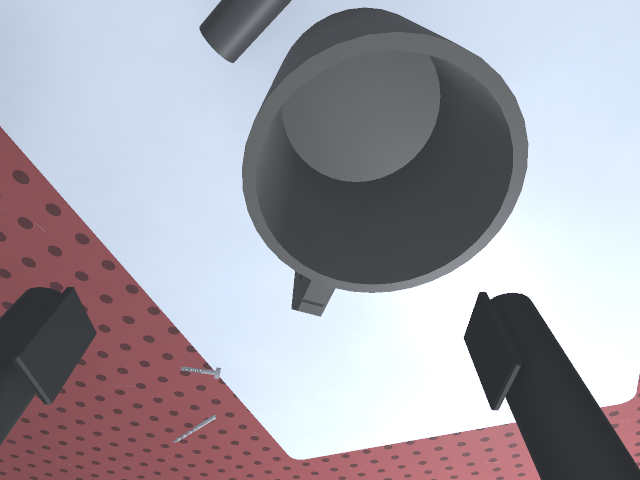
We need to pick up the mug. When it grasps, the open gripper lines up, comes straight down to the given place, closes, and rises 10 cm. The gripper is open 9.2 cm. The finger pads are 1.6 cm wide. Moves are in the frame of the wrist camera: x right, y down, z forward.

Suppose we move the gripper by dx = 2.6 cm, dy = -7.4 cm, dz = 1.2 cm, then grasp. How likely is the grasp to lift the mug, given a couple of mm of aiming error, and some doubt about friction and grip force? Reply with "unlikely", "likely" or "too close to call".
unlikely

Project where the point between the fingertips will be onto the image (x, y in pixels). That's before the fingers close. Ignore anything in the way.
(377, 32)

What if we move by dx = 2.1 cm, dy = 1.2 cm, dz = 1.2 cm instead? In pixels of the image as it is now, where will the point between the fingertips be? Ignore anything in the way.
(360, 348)

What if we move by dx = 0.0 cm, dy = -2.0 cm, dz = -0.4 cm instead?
(276, 230)
